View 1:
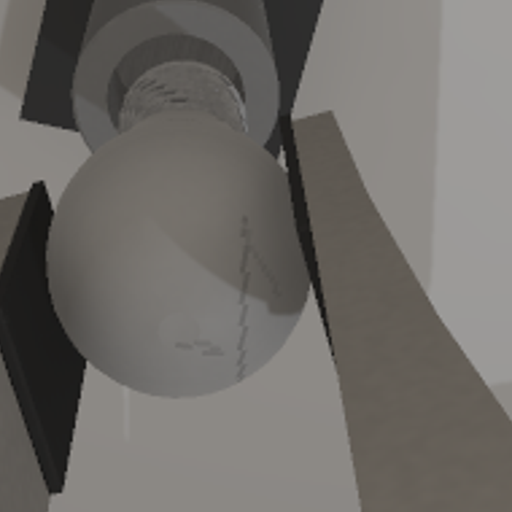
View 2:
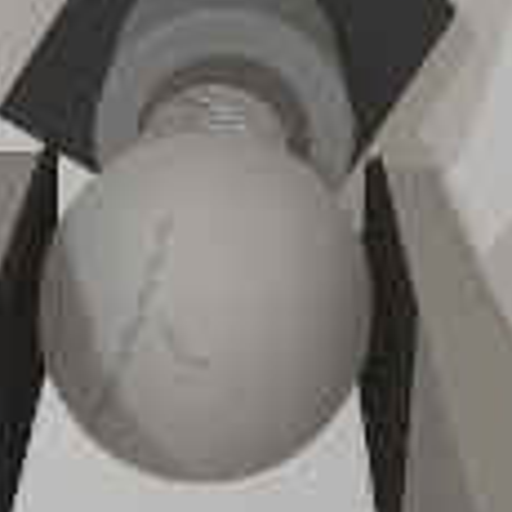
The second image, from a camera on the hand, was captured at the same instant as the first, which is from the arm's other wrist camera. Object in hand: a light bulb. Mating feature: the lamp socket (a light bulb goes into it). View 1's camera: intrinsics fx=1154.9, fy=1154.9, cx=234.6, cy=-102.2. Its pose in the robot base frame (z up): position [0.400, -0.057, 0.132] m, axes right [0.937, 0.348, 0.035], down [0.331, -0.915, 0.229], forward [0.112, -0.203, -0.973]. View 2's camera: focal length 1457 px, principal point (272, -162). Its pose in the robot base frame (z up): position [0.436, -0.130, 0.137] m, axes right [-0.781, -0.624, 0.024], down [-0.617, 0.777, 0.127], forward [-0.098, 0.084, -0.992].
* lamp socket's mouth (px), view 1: (175, 99)
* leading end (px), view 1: (183, 115)
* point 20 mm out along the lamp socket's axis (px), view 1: (172, 196)
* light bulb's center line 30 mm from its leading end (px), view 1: (179, 294)
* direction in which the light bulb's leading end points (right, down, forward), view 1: [-0.04, -0.23, 0.97]
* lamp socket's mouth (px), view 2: (224, 138)
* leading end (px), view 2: (213, 157)
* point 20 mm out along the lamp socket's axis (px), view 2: (221, 240)
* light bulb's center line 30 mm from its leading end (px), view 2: (203, 344)
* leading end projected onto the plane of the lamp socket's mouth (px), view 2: (214, 137)
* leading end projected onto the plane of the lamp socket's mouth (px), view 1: (183, 97)
